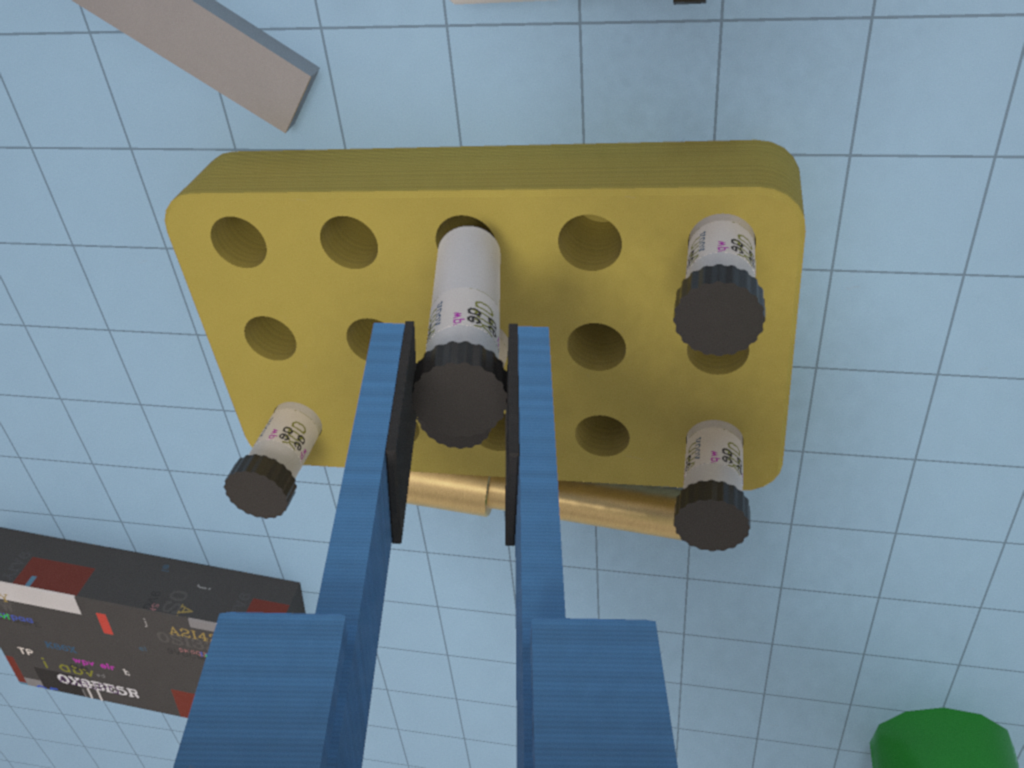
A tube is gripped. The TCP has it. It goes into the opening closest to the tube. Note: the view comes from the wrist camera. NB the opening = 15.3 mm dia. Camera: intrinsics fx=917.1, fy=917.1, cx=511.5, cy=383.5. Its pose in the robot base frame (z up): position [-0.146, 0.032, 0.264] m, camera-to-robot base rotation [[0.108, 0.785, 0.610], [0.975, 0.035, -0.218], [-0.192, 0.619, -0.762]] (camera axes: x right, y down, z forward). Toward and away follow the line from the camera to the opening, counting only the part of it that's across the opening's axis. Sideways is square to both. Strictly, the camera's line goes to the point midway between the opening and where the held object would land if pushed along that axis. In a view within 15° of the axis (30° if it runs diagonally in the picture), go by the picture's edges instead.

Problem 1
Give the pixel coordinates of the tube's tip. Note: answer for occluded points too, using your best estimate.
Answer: (469, 251)
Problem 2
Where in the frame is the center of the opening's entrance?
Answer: (465, 243)
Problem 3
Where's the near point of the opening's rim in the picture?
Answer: (476, 218)
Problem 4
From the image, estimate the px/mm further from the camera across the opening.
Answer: 3.5
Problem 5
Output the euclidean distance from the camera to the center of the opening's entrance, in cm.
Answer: 22.6 cm
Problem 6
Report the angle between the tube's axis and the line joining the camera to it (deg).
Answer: 30°
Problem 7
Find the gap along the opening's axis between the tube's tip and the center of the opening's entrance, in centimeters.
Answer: 0.7 cm
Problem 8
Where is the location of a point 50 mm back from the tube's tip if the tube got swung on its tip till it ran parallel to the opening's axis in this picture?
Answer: (410, 382)
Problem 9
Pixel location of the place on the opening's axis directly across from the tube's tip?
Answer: (458, 258)
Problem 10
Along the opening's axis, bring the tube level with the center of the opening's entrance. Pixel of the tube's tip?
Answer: (476, 236)
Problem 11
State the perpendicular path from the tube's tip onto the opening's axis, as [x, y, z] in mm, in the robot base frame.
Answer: [1.8, -2.8, 0.0]
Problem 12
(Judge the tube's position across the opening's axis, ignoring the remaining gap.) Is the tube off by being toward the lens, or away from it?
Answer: Toward the lens, 3 mm.
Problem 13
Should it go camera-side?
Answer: No.
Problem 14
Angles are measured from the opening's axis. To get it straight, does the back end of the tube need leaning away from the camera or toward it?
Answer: Away from the camera
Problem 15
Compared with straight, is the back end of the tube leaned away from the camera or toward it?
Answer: Toward the camera
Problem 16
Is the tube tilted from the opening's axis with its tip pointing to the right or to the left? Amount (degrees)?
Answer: left, 10°
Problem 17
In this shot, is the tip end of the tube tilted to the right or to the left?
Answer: It's tilted to the left.
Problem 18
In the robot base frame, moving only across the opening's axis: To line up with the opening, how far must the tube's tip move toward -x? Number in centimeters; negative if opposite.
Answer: -0.2
